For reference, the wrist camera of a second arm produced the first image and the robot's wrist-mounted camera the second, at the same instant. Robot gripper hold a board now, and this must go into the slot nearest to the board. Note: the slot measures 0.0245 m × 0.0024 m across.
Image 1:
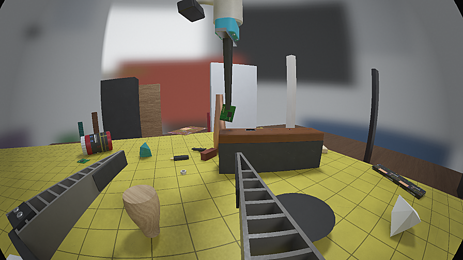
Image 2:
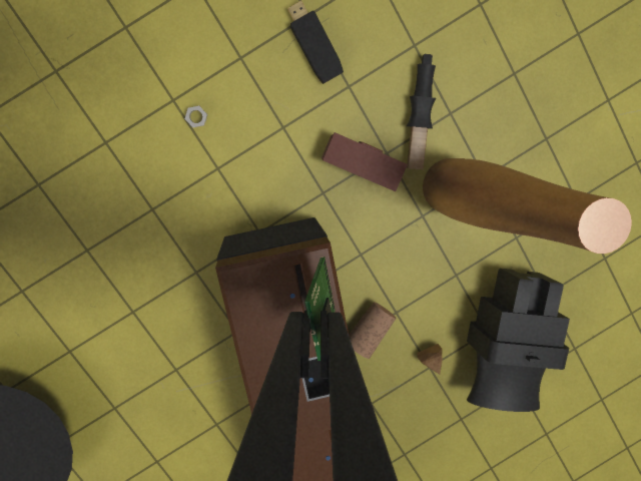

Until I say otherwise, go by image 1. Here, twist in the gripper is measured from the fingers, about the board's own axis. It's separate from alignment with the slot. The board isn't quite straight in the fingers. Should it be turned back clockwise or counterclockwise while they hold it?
It should be turned back clockwise, 11.2 degrees.

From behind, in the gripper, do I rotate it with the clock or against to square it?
with

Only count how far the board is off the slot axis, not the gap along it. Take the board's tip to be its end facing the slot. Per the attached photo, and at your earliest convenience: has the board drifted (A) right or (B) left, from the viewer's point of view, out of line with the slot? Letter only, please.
B

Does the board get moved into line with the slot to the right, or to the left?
right

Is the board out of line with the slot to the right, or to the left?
left

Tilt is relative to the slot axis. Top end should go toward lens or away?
away

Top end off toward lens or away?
toward

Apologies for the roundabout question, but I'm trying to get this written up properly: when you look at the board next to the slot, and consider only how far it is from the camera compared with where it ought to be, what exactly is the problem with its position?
It's too far from the camera

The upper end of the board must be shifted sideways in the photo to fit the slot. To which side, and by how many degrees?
Left, 12.1°
